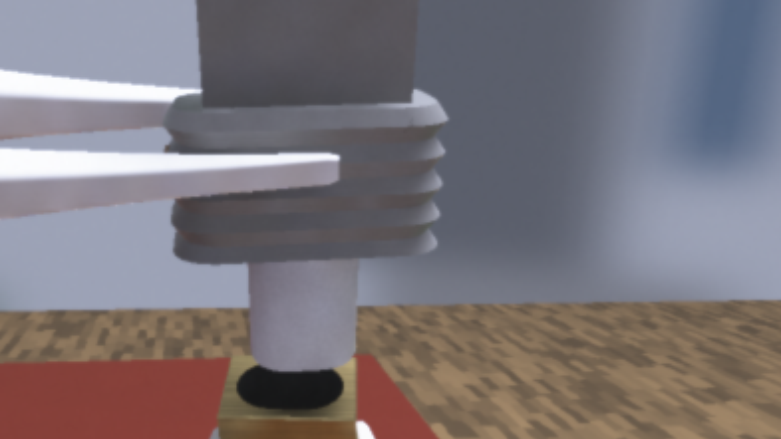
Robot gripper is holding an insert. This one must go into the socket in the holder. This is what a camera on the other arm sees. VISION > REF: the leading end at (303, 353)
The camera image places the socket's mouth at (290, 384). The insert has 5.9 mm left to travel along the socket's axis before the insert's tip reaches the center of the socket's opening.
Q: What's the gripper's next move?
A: Tilt the insert's back end 8° nearer to the camera, pivoting on its leading end. Twist it 10° clockwise, as seen from its back end. Shift the insert 3 mm to the left and 2 mm nearer to the camera. Then guide it straight in.

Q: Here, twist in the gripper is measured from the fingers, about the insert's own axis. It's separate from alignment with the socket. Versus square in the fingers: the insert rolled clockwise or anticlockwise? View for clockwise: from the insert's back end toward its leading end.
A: Anticlockwise

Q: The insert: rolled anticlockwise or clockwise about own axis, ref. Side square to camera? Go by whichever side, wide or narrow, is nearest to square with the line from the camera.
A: Anticlockwise
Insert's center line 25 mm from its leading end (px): (303, 227)
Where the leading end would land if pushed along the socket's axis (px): (303, 378)
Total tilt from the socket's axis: 8°
